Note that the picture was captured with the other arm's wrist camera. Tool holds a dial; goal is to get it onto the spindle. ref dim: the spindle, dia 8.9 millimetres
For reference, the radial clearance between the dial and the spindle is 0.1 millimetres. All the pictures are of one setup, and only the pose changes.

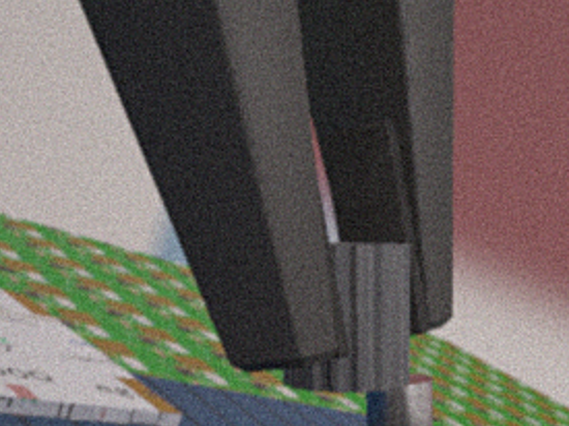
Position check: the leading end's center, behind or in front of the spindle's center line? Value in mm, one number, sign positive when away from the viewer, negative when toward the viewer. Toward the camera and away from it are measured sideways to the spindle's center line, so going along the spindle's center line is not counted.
-3.7
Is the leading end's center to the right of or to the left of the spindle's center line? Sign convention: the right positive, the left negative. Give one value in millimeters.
-6.8
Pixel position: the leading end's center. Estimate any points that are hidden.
x=346, y=382
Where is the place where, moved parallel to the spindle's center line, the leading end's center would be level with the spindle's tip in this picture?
x=346, y=385

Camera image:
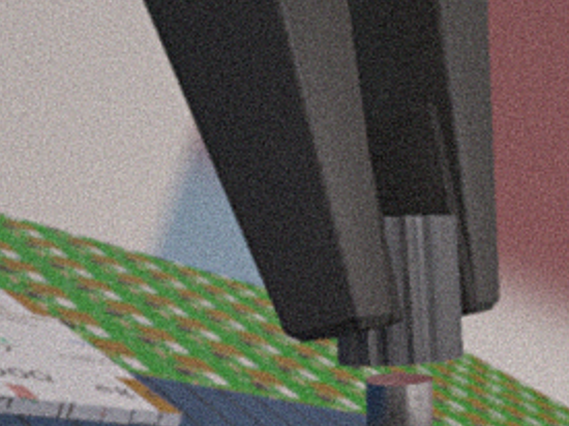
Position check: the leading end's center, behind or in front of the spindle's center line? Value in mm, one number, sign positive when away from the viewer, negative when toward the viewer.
-4.3
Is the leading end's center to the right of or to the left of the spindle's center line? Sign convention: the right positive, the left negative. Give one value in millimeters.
0.3
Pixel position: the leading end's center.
x=400, y=359
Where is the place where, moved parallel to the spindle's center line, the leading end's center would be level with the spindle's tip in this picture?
x=401, y=385

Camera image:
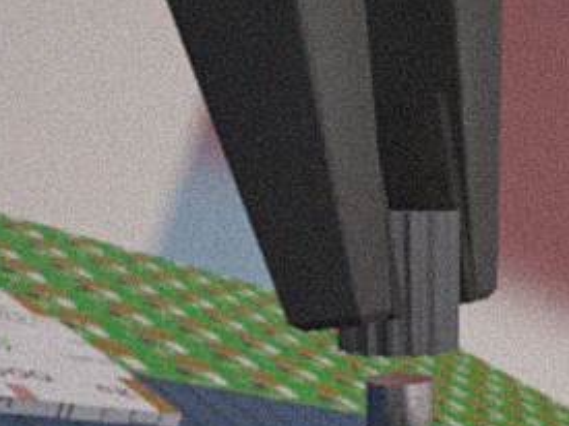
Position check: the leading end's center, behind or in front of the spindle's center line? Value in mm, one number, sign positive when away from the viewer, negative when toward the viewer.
0.0
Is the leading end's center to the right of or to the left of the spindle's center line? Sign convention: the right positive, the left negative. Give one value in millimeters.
0.0
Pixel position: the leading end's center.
x=398, y=347
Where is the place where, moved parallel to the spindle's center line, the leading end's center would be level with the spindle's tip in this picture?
x=398, y=378

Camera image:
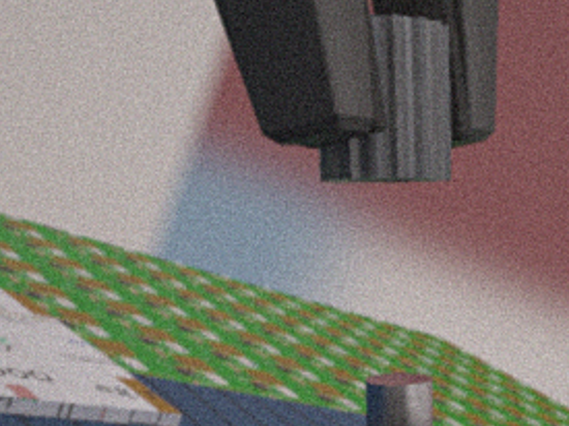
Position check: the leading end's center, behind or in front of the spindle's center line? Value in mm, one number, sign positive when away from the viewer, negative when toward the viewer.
-3.9
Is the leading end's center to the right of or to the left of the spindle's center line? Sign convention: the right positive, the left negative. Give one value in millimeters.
-1.2
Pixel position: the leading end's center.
x=385, y=180
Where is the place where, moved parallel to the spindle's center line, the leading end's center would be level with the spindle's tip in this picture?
x=389, y=384

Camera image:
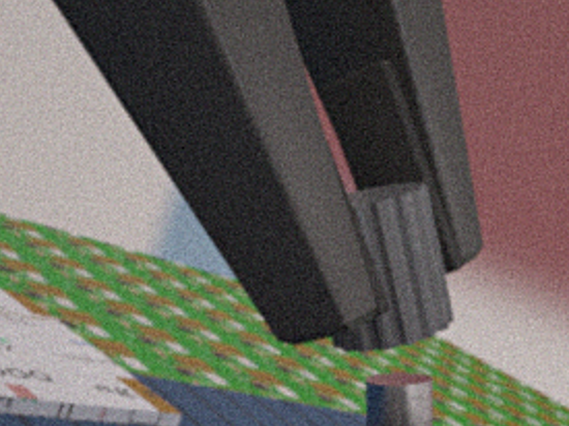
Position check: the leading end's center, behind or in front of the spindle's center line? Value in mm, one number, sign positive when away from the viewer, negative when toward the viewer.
-1.2
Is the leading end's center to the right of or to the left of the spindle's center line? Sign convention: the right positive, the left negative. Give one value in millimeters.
-0.6
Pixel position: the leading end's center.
x=393, y=331
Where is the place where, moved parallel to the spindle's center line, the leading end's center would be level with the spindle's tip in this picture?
x=394, y=380
